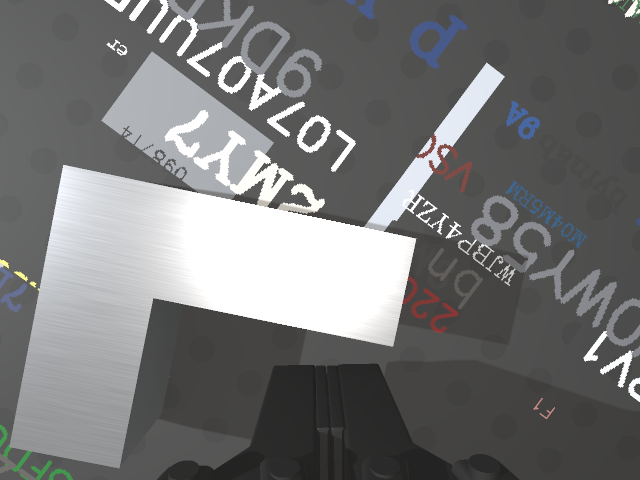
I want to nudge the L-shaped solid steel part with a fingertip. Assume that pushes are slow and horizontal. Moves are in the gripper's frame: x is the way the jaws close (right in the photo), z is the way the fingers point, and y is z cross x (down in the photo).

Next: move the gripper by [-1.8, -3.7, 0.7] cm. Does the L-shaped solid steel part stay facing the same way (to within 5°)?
No.

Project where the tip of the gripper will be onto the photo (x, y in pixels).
[244, 247]

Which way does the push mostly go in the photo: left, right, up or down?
up

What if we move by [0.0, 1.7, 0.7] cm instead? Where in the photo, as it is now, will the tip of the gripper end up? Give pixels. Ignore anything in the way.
[325, 452]

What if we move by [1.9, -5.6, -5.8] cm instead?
[530, 209]

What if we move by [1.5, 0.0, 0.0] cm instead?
[392, 405]

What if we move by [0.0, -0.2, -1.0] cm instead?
[327, 425]
